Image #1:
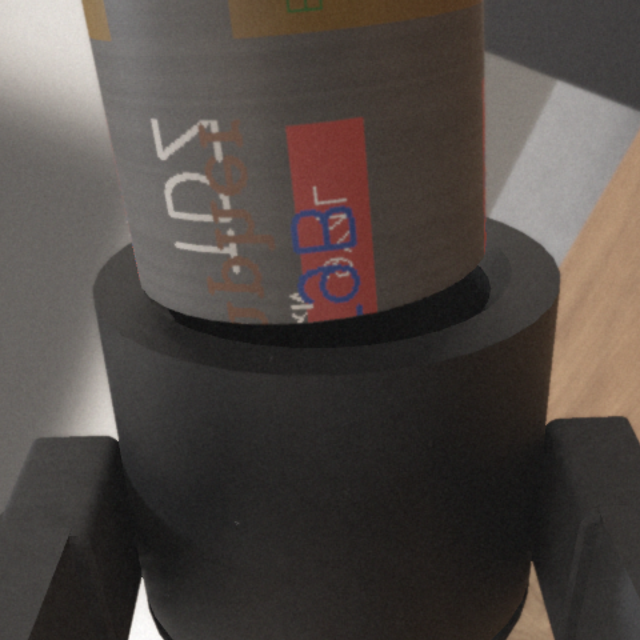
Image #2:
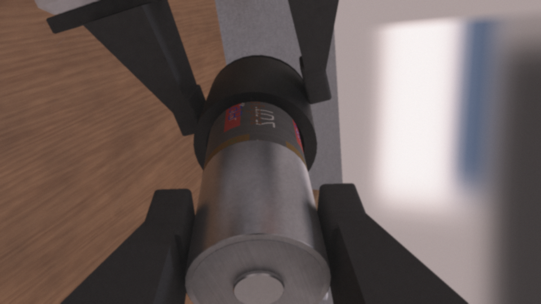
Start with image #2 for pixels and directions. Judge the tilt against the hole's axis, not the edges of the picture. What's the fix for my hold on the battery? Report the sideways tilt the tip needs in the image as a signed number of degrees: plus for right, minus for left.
3.7°
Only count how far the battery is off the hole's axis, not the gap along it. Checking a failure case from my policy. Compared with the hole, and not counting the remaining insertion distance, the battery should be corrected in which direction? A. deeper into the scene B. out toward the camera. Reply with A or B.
A
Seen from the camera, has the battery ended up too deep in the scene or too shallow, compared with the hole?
Too shallow
